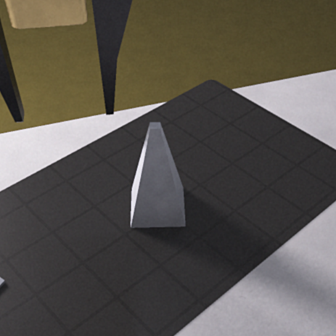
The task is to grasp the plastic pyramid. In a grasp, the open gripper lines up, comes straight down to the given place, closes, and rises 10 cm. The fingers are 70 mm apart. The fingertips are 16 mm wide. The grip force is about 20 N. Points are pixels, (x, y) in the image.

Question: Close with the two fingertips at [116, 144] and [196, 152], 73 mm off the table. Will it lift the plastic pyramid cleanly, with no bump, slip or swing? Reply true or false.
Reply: true
